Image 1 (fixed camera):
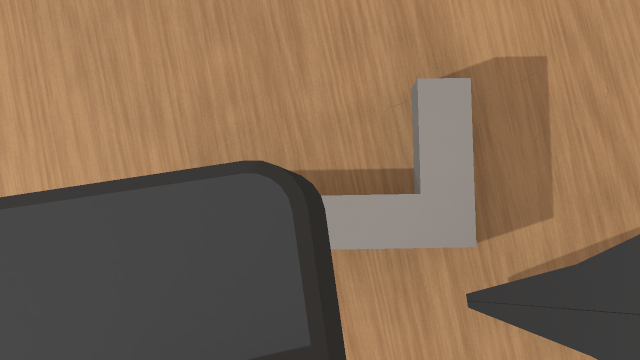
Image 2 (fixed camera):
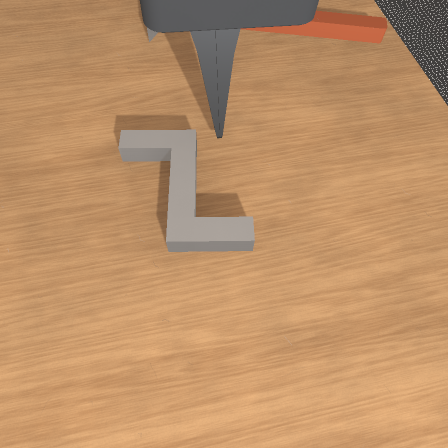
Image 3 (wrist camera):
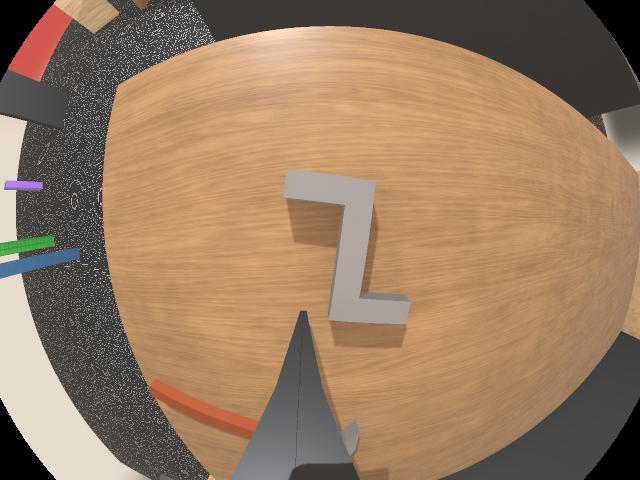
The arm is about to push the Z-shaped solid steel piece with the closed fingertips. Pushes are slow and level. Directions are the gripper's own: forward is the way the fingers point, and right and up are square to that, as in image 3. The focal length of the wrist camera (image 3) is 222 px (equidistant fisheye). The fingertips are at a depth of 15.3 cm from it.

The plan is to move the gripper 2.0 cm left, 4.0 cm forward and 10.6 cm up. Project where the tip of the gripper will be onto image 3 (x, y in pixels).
(272, 153)

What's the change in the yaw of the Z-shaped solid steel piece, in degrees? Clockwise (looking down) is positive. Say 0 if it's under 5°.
0

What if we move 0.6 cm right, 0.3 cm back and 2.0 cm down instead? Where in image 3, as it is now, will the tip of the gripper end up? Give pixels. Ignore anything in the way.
(313, 335)

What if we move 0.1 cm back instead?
(303, 315)
